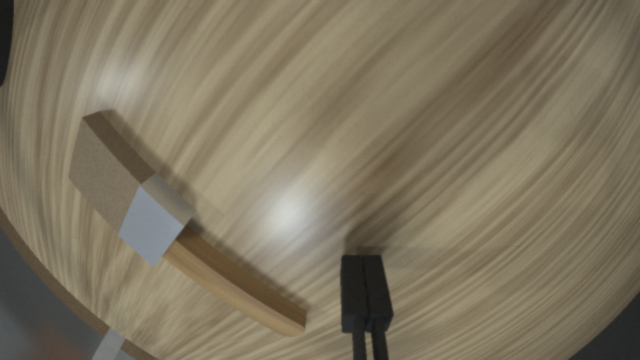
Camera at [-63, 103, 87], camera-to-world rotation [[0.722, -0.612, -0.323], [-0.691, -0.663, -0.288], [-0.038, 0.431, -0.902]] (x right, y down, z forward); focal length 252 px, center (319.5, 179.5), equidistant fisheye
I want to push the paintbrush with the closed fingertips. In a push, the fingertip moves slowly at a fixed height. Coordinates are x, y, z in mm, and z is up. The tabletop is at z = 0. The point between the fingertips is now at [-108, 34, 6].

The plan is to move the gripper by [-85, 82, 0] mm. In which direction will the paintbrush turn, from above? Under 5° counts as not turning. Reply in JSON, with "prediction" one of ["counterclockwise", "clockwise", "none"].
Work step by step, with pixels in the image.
The push goes from [360, 264] to [138, 244].
In the image, it goes mostly left.
The center of mass is at [164, 233].
The push's line passes below the center of mass.
Pushing left, below the center of mass, turns it clockwise.
Answer: {"prediction": "clockwise"}

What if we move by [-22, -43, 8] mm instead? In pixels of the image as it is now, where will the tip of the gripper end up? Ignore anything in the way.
[377, 331]

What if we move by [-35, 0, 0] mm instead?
[305, 296]
